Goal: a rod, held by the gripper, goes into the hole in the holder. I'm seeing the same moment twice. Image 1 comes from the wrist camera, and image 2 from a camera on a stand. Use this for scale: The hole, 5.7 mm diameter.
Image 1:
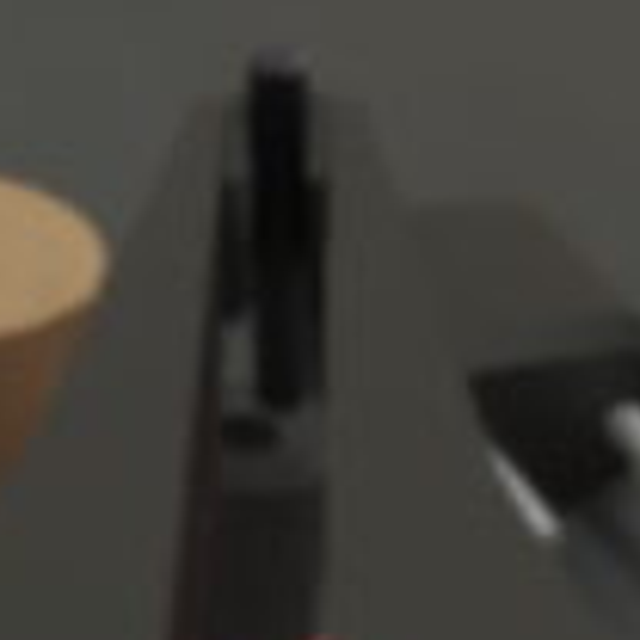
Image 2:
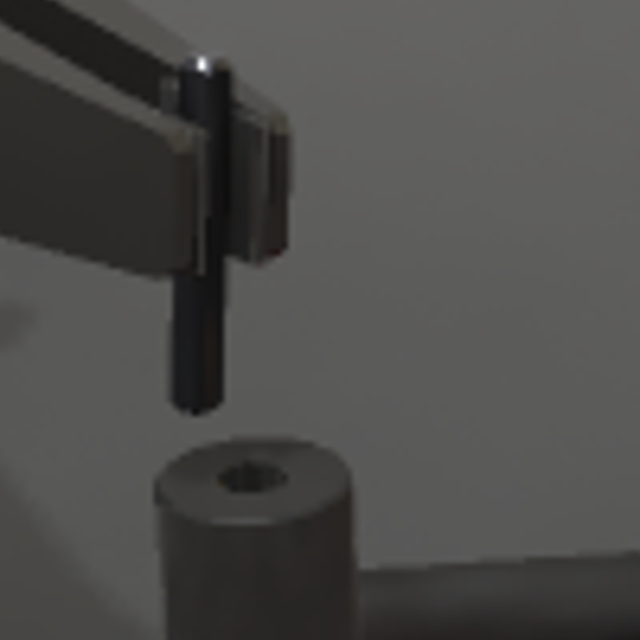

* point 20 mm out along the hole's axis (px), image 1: [272, 209]
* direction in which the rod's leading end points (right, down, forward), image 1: [0.00, 0.88, 0.47]
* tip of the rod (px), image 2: [195, 408]
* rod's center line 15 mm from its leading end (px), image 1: [279, 233]
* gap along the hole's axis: 5.4 mm
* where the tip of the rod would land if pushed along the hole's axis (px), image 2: [199, 469]
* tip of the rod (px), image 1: [281, 404]
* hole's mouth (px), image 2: [253, 477]
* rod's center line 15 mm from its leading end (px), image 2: [200, 231]

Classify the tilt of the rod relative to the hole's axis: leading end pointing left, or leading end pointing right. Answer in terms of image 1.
right

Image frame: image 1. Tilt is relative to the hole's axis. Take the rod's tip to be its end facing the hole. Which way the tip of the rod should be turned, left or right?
It should be turned to the left.
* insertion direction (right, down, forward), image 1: [-0.12, 0.88, 0.47]
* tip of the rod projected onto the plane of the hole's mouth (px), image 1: [274, 462]
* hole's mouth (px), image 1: [245, 430]

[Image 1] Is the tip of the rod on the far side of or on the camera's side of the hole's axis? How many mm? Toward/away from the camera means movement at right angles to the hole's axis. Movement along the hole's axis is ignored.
4.1 mm to the camera's side

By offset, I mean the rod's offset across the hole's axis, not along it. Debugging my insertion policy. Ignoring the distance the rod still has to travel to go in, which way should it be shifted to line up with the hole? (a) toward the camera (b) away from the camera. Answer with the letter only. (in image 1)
b
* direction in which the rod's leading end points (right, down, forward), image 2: [-0.03, 0.96, 0.26]
